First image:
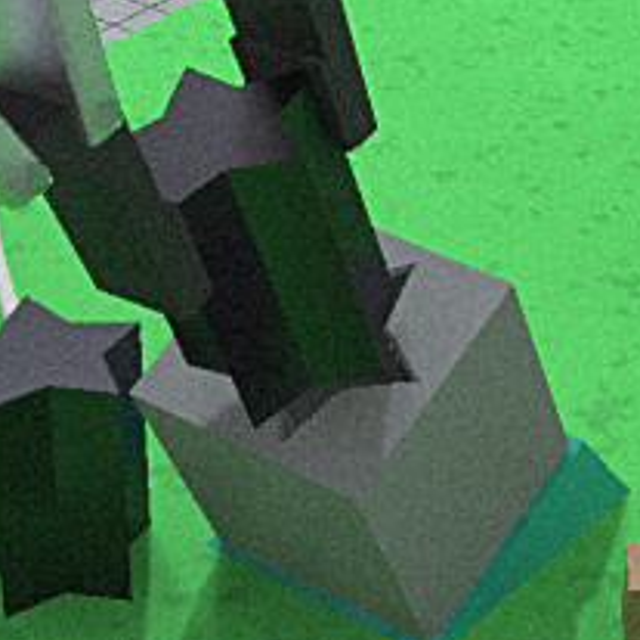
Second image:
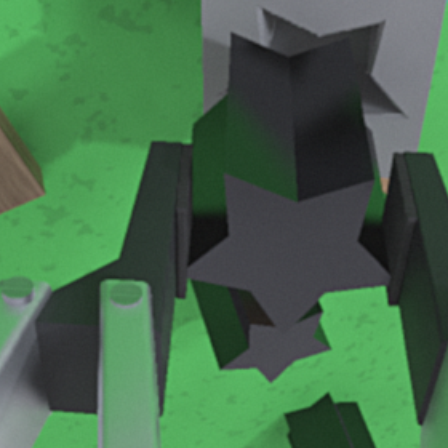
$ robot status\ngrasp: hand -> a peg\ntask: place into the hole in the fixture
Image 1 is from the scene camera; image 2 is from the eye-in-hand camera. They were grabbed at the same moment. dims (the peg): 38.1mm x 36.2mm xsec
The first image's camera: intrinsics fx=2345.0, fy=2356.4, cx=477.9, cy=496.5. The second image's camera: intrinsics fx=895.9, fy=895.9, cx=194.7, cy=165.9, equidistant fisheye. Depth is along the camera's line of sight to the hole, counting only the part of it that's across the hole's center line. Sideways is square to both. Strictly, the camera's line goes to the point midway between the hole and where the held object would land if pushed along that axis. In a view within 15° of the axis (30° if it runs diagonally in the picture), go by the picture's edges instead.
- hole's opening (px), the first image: (319, 338)
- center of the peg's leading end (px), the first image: (298, 345)
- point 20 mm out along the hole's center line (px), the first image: (286, 268)
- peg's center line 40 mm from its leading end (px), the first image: (223, 162)
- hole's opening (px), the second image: (315, 82)
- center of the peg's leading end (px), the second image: (285, 102)
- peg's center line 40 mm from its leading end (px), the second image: (290, 229)
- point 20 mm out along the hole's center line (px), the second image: (304, 145)
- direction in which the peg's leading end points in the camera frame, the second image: [0.06, -0.60, 0.80]
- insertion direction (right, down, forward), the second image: [0.20, -0.69, 0.70]
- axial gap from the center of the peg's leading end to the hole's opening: 6.1 mm
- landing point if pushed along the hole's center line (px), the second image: (288, 84)
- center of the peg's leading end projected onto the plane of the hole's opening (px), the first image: (308, 366)
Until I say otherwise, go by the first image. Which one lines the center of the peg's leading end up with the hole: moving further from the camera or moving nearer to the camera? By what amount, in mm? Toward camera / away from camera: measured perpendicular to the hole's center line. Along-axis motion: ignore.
further, 4.4 mm
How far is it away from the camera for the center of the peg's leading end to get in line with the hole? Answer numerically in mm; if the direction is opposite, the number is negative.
4.4
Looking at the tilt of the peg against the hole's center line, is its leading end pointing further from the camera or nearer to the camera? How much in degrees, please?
nearer, 11 degrees
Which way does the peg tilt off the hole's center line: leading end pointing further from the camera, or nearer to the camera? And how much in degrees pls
nearer, 11 degrees
